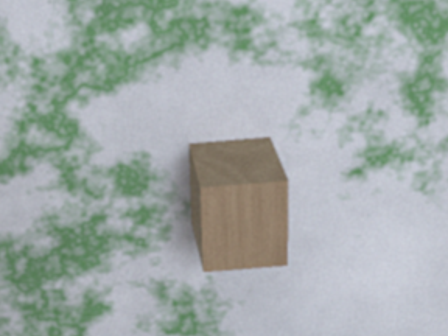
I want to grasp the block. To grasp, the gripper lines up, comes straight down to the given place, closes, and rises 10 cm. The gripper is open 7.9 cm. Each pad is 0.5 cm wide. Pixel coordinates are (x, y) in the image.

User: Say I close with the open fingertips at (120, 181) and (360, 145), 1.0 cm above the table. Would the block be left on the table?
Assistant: No.
